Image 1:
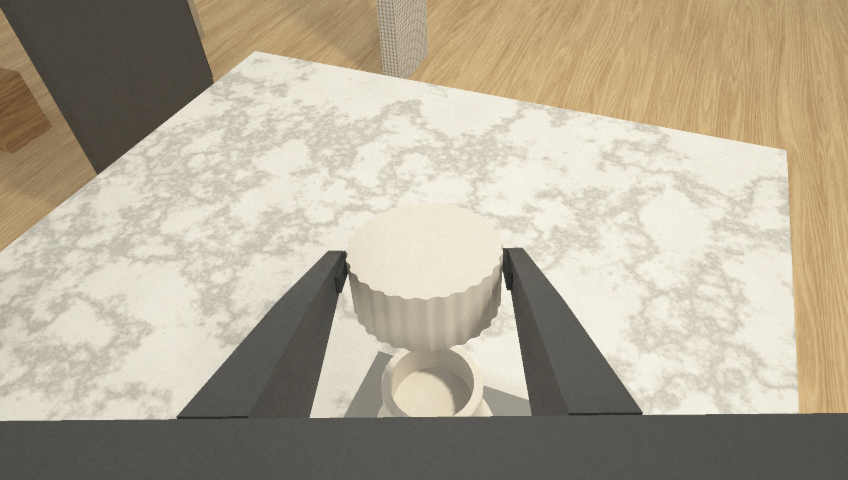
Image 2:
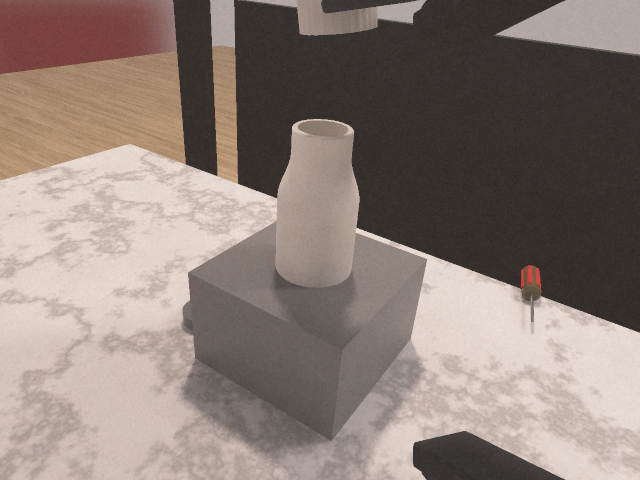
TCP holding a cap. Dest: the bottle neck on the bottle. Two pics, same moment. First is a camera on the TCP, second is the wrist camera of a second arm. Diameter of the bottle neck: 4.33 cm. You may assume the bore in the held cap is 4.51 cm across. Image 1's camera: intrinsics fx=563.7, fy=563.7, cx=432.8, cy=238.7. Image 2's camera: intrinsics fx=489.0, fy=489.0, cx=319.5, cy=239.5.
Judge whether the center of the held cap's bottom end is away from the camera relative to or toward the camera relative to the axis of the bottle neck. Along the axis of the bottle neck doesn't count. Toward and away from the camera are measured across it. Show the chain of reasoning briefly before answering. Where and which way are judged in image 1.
Image 1: lower end at x=427, y=296, bottle neck at x=431, y=381
Image 2: lower end at x=338, y=29, bottle neck at x=323, y=128
Let g be the gap along the axis, d the offset away from image 1's camera, and s the offset to the right in image 1
s ≈ 0.0 mm
In image 1 it looks 27.6 mm out along the axis: 0.5 g + 0.86 d = 27.6
In image 2 it looks 60.7 mm out along the axis: 0.96 g + 0.04 d + 0.29 s = 60.7
Solving: g = 63.4 mm, d = -4.8 mm
Answer: toward
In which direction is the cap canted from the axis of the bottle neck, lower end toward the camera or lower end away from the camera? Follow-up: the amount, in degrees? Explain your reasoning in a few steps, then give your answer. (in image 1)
Lower end at x=427, y=296
20 mm back along its center line: x=424, y=249
If it were straight, that would be at x=424, y=255
The difference has a component of 7.2 px away from the camera
At about 2.35 px/mm, that's 7.2 / 2.35 = 3.1 mm
Its tail end leans asin(3.1 / 20) = 9° that way, so its lower end points toward the camera
Answer: 9° toward
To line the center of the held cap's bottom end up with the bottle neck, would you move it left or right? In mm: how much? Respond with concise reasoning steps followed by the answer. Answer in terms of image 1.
Lower end at x=427, y=296, bottle neck at x=431, y=381
Gap along the axis ≈ 63.8 mm
Pushed straight on, it lands at x=432, y=393
Its miss has a component of 0.0 px right
Scale that way ≈ 2.39 px/mm
Offset = 0.0 / 2.39 = 0.0 mm
Answer: 0.0 mm
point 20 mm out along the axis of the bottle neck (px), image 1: x=430, y=355
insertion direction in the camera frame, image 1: [0.03, 0.70, 0.71]
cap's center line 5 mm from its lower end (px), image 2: x=337, y=20
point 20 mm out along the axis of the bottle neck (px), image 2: x=325, y=98
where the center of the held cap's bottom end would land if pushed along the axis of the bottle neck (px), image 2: x=330, y=128
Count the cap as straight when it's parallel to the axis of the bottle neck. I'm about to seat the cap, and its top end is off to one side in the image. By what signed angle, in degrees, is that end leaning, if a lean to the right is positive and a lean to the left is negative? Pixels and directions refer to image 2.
-9°
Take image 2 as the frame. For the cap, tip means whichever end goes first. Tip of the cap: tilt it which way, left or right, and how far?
9° to the left
